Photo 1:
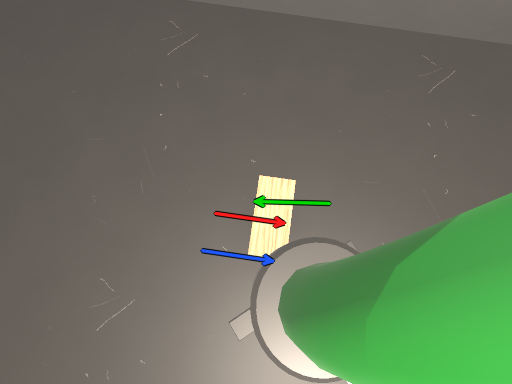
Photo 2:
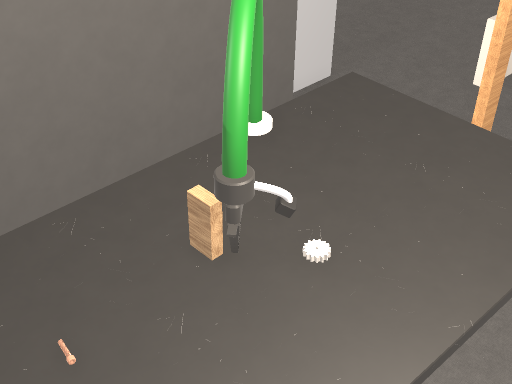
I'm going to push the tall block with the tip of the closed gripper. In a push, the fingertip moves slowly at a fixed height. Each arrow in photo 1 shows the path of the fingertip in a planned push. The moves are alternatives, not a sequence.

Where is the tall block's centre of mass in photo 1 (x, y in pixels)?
(268, 226)

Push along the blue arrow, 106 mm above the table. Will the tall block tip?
Yes

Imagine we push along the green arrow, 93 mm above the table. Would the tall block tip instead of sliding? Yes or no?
Yes
